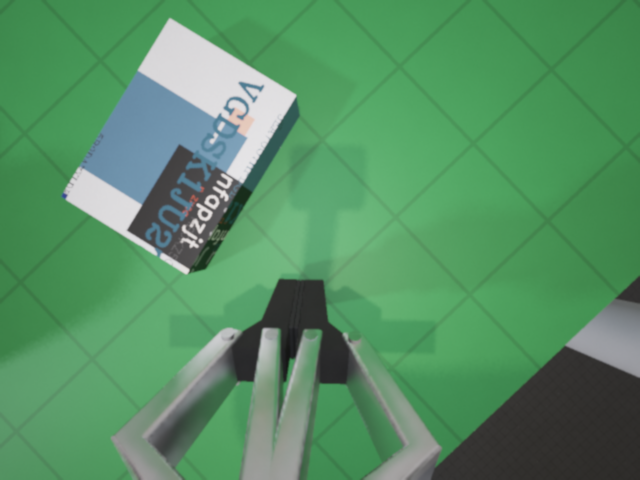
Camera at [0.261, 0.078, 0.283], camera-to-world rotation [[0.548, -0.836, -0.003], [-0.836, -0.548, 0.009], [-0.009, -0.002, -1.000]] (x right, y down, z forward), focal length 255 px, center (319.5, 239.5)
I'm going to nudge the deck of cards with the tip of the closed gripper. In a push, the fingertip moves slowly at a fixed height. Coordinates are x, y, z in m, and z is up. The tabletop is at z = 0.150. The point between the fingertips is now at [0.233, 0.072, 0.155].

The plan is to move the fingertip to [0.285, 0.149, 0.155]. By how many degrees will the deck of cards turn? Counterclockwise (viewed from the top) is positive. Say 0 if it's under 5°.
26

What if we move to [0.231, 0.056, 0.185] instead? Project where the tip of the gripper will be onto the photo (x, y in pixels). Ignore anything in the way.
[326, 337]
